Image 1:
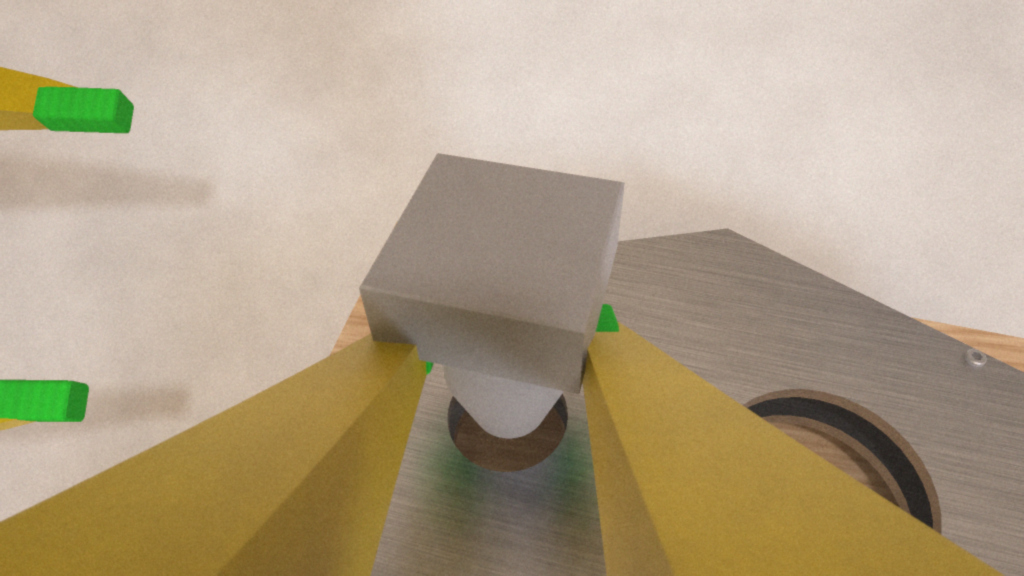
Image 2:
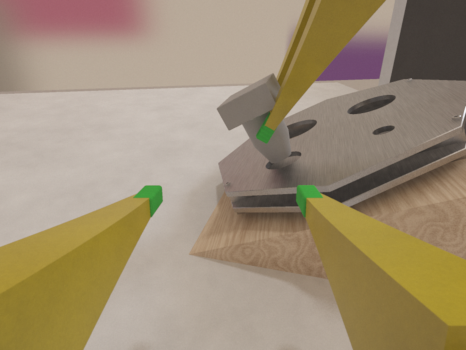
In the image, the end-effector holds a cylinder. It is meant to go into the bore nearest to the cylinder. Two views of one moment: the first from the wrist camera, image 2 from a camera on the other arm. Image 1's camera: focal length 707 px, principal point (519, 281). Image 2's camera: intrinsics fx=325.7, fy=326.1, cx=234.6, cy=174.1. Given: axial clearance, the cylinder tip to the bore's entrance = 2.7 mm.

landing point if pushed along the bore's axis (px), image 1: (510, 411)
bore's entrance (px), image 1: (507, 414)
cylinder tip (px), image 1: (509, 406)
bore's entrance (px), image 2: (283, 160)
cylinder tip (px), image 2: (281, 157)
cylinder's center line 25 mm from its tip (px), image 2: (266, 129)
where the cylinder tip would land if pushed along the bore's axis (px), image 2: (282, 160)
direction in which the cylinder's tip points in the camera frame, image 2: [0.48, 0.83, 0.29]
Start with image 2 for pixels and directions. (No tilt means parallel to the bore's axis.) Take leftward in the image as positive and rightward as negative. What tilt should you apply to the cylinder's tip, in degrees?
6°
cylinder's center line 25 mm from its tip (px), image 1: (506, 342)
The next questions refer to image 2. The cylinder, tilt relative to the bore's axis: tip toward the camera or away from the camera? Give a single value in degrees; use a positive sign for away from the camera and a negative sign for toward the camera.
-1
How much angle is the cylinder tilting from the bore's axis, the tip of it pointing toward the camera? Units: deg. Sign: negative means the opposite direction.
1
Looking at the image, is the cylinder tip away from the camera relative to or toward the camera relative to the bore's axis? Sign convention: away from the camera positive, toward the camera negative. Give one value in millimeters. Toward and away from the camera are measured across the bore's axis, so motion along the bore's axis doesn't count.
0.6
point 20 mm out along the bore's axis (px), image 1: (503, 373)
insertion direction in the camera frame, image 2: [0.39, 0.86, 0.32]
